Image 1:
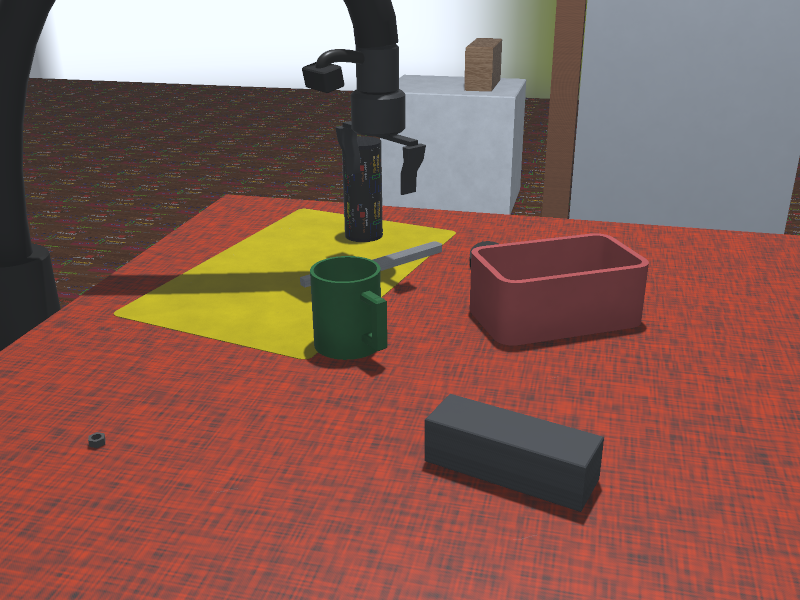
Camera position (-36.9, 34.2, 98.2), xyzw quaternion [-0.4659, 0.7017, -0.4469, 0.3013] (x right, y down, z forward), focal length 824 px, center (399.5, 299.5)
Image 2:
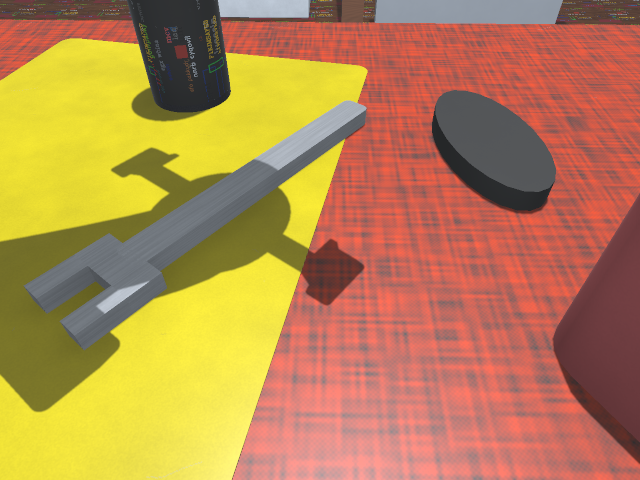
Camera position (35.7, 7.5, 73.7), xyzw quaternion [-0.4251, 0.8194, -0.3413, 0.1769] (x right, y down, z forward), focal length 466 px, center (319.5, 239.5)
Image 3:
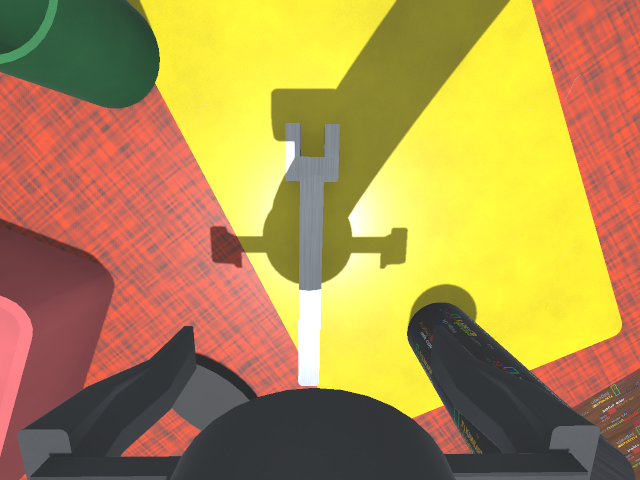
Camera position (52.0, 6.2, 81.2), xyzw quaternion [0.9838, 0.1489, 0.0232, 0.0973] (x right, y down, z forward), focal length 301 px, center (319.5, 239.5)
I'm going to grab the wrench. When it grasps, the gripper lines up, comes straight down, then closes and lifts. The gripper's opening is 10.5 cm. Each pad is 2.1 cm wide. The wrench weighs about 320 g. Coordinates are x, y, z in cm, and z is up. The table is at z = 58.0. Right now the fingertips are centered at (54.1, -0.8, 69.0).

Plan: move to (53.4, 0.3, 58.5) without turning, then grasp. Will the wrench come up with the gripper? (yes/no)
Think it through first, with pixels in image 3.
Open fingertips: (241, 258) and (376, 259)
Their height above the table: 0.5 cm
Way in: clear.
The fingers overlap it by 0.5 cm from their tips.
Width at the pads: 1.7 cm
Once gripped, the pads press on it head-on.
Weight: about 320 g
Center of mass: (310, 252), 0.5 cm horizontally from the middle of where it's gripped
The pads can hold that.
Answer: yes

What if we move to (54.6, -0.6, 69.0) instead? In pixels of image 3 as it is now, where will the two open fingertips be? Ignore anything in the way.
(205, 347) and (442, 346)

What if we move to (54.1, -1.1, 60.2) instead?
(241, 285) and (384, 285)

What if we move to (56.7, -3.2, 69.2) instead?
(236, 410) and (463, 409)
